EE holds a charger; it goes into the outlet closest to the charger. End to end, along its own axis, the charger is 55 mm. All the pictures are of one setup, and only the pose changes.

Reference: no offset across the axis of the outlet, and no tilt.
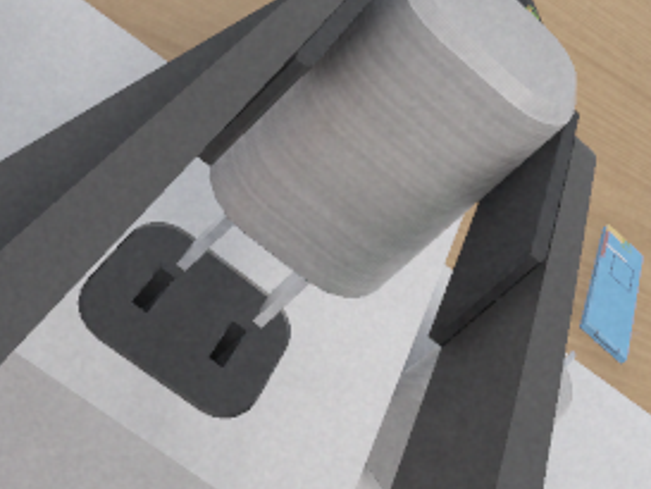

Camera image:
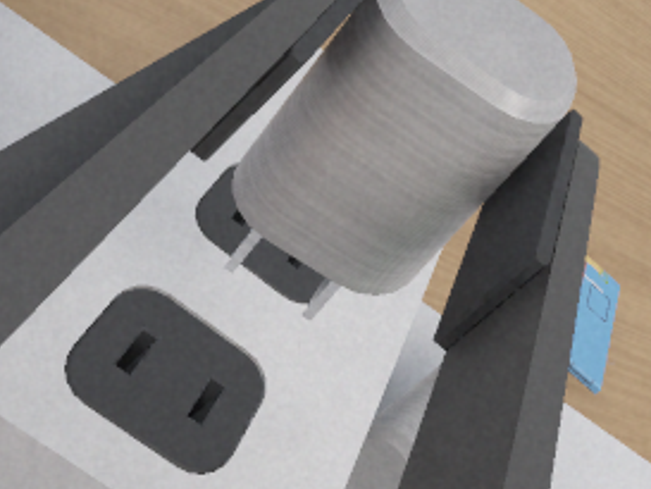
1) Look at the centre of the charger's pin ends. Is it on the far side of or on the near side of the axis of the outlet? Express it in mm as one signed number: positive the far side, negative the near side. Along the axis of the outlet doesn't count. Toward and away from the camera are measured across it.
0.3
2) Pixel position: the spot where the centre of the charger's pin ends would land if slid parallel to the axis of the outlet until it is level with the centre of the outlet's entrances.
(174, 374)

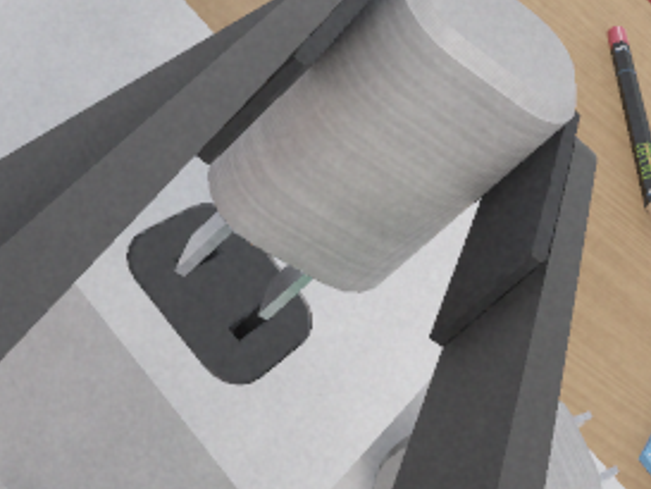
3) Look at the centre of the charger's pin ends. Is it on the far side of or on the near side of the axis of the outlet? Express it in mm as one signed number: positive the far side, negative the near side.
-10.8
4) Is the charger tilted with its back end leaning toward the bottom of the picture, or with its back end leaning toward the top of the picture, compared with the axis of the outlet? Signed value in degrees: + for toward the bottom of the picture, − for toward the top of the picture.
0
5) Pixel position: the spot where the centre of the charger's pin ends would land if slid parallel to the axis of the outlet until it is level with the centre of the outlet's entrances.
(175, 328)

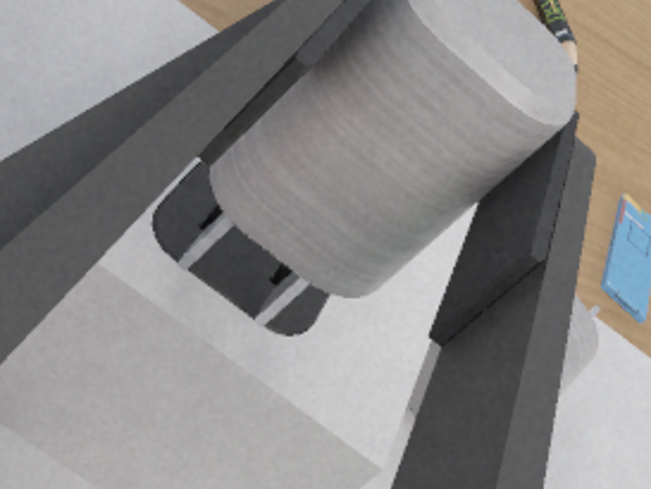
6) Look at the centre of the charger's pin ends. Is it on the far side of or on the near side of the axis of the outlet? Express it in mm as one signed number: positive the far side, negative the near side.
-10.0
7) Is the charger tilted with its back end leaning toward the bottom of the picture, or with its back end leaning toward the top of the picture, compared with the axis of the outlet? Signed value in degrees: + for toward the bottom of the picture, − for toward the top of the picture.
0
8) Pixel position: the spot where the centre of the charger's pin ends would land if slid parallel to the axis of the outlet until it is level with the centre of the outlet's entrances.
(222, 288)

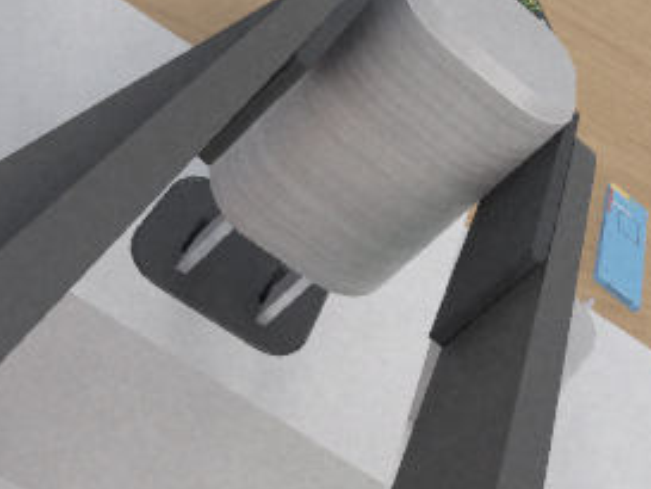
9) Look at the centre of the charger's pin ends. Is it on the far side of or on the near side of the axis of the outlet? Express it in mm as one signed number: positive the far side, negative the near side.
-5.2
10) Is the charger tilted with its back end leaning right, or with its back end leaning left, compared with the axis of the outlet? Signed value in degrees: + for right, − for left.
2
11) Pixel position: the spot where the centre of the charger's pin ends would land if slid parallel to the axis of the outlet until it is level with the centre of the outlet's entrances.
(224, 287)

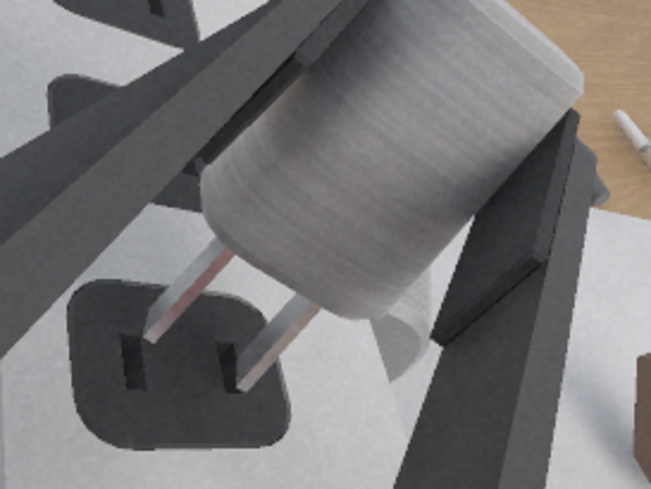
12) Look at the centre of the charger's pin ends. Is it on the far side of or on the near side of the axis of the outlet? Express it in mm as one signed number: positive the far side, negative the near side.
0.0
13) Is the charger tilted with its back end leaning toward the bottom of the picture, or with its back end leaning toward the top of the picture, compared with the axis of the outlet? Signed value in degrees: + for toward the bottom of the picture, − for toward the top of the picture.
-3
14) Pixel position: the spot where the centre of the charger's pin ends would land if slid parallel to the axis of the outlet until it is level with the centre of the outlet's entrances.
(185, 362)

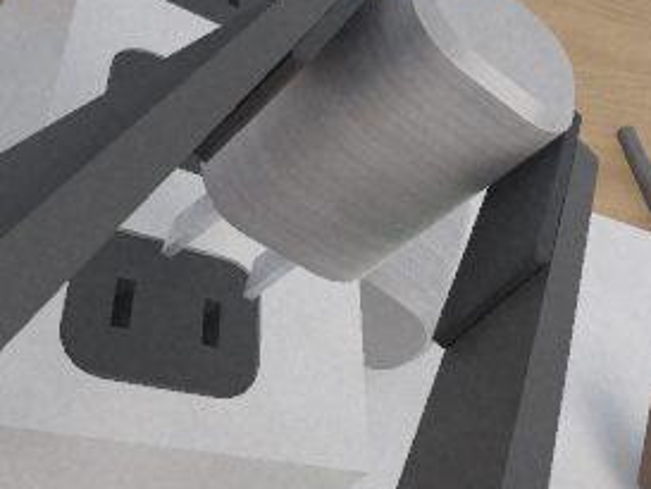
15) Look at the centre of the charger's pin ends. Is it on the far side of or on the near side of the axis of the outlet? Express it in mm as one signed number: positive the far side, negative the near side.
1.9
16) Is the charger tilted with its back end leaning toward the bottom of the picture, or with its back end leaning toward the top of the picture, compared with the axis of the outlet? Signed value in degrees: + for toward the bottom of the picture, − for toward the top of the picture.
3
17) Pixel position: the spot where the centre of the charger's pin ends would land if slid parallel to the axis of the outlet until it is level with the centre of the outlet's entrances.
(171, 295)

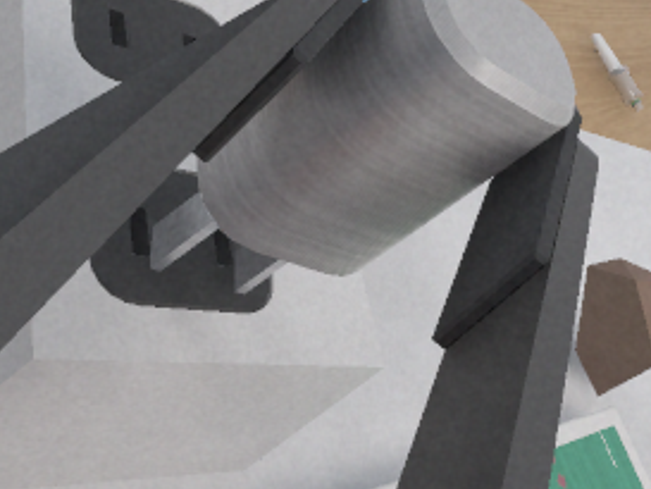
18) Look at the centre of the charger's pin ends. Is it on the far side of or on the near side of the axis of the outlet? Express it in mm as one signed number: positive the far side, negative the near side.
-2.8
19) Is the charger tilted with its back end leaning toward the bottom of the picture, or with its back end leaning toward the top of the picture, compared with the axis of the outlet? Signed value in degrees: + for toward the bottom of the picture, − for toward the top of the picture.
2
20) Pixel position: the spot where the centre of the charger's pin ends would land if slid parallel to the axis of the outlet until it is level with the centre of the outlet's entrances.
(191, 267)
